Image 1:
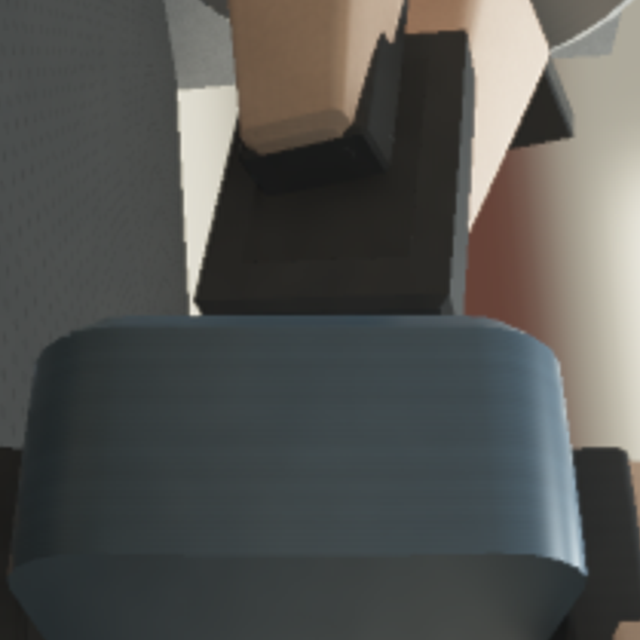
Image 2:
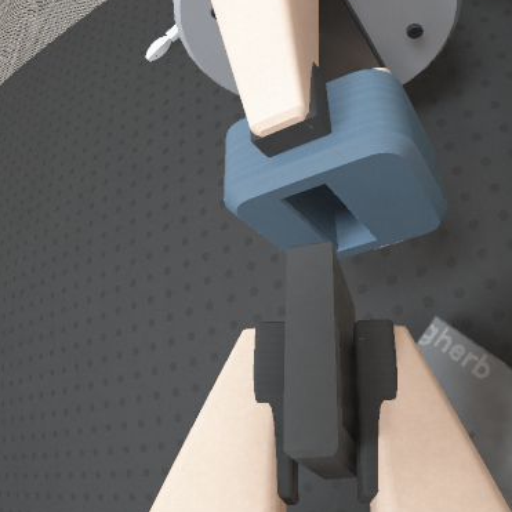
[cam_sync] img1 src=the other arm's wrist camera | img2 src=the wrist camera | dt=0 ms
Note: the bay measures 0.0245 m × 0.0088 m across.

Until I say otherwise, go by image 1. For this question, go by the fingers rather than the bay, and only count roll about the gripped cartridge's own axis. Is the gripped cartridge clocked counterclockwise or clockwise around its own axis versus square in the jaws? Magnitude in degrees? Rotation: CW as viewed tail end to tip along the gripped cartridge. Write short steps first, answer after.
Across its tip, its midline runs from (213, 332) to (444, 327)
Square in the fingers, that would run from (222, 345) to (438, 313)
So it's rolled about 12° counterclockwise
Answer: Counterclockwise, 12 degrees
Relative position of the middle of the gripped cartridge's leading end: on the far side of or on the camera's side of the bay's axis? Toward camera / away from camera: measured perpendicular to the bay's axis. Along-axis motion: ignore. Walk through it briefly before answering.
Image 1: tip at (325, 330), bay at (298, 445)
Image 2: tip at (324, 276), bay at (332, 221)
Let g be the gap along the axis, d the offset away from image 1's camera, and s the offset to the right in image 1
s ≈ 2.4 mm
In image 1 it looks 10.4 mm out along the axis: 0.89 g - 0.45 d + 0.01 s = 10.4
In image 2 it looks -2.7 mm across the axis (right is positive): -0.93 d - 0.37 s = -2.7
Solving: g = 12.6 mm, d = 1.9 mm
Answer: Far side
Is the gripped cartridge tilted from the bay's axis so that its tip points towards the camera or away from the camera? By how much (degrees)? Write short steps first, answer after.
Tip at (325, 330)
10 mm back along its center line: (338, 242)
If it were straight, that would be at (324, 241)
The difference has a component of 0.2 px away from the camera
At about 6.36 px/mm, that's 0.2 / 6.36 = 0.0 mm
Its tail end leans asin(0.0 / 10) = 0° that way
Answer: 0 degrees
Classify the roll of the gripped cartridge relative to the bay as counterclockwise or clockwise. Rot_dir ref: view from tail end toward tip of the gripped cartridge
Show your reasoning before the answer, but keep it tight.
Across its tip, its midline runs from (213, 332) to (444, 327)
Matched to the bay, that would run from (207, 316) to (445, 344)
So it's rolled about 14° clockwise
Answer: Clockwise
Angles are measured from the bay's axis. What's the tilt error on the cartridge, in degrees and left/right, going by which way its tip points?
8° left
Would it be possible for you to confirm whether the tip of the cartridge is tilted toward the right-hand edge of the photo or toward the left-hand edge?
It is tilted toward the left-hand edge.
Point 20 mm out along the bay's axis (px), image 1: (298, 251)
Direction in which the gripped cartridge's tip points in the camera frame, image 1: [-0.14, 0.82, -0.55]
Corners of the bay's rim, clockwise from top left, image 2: (283, 200), (325, 185), (374, 239), (338, 250)
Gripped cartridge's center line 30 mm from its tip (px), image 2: (327, 434)
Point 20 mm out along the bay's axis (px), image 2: (342, 314)
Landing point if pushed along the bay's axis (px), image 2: (318, 218)
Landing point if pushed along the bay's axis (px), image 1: (327, 455)
